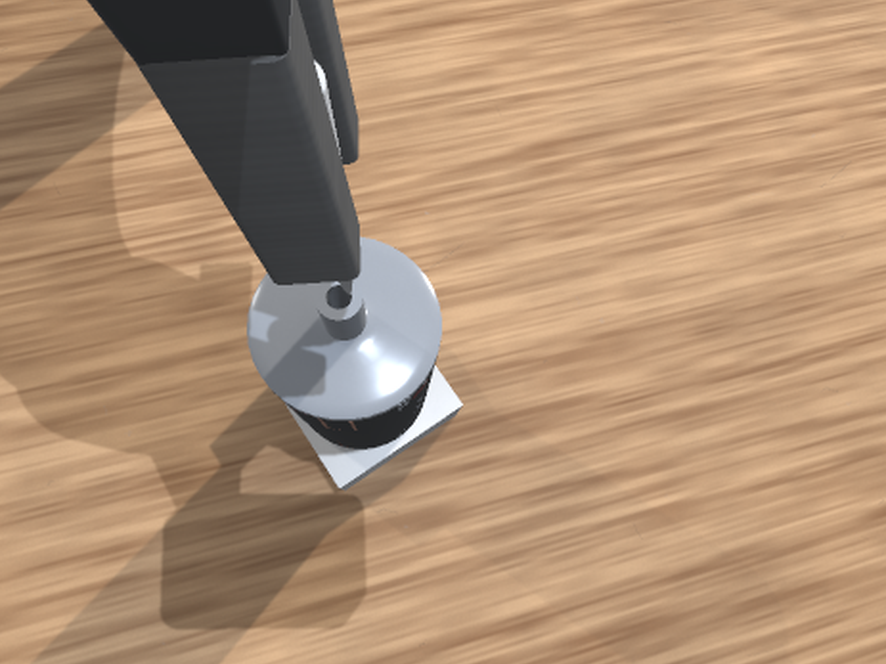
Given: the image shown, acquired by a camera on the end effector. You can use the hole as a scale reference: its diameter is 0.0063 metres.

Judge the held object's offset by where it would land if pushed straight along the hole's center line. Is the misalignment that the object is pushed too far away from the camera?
No
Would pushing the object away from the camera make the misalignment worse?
No
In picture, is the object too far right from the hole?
Yes
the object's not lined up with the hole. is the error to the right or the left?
to the right
